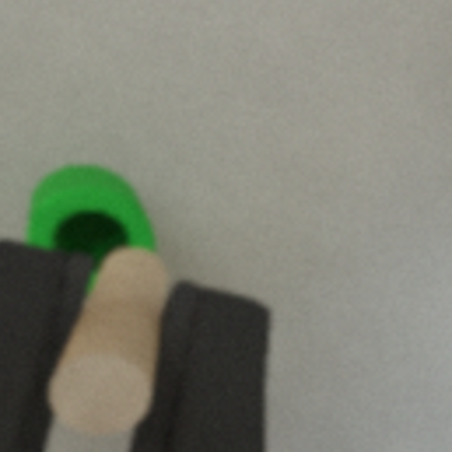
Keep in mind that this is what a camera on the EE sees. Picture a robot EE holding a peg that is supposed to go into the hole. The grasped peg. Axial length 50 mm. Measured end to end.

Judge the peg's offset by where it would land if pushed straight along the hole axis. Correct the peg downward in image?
No
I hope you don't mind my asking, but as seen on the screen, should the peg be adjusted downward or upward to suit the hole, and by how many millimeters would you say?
Upward, 1.8 mm
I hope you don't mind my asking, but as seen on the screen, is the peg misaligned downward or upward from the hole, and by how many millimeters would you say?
Downward, 1.8 mm
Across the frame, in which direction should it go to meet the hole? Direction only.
left
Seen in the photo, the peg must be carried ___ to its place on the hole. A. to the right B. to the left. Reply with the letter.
B
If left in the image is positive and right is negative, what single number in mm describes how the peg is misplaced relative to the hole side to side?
-2.6 mm
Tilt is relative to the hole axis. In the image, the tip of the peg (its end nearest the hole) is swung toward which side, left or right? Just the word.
right
